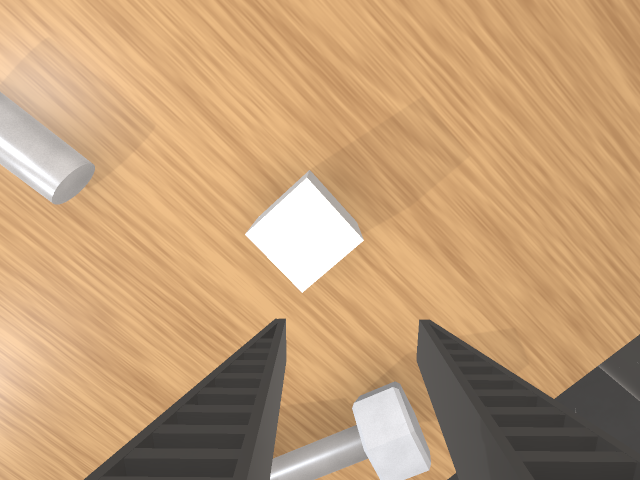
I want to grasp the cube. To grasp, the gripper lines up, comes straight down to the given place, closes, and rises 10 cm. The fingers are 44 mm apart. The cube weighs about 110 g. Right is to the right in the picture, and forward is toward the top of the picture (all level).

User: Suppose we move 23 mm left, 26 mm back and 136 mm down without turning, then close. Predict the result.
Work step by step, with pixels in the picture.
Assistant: Open fingertips: (270, 274) and (334, 274)
Their height above the table: 24 mm
Way in: clear.
The fingers overlap it by 26 mm from their tips.
They meet a corner or a slope.
That's too steep for friction to hold.
Answer: It slips out as the fingers close.

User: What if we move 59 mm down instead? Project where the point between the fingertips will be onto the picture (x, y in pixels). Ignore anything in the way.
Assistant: (344, 277)

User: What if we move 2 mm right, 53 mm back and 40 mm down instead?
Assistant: (348, 398)

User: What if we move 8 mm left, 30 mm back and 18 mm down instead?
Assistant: (327, 386)

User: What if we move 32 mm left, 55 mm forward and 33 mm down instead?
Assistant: (265, 165)

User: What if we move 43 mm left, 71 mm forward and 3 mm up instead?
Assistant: (206, 118)

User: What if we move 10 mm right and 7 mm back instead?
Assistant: (380, 358)

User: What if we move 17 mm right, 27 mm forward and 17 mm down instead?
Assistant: (397, 248)

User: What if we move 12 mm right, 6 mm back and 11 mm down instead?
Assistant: (381, 338)
